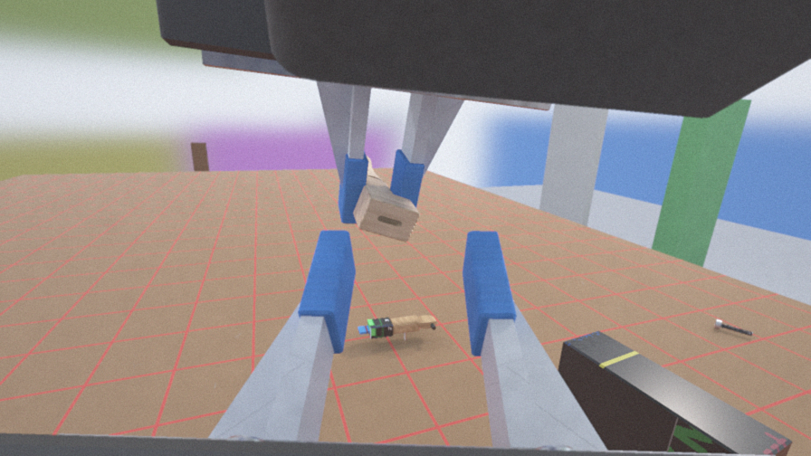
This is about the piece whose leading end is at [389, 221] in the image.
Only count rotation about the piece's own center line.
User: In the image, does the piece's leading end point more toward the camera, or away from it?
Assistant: toward
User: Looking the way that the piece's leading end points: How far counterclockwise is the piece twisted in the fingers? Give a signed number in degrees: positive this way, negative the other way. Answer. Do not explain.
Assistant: 16
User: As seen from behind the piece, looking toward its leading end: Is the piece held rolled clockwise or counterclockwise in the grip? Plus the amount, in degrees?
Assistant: counterclockwise, 16°
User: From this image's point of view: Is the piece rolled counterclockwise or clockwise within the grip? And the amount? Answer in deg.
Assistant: clockwise, 16°
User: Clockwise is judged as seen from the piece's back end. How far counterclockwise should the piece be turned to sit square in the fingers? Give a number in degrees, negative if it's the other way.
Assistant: -16
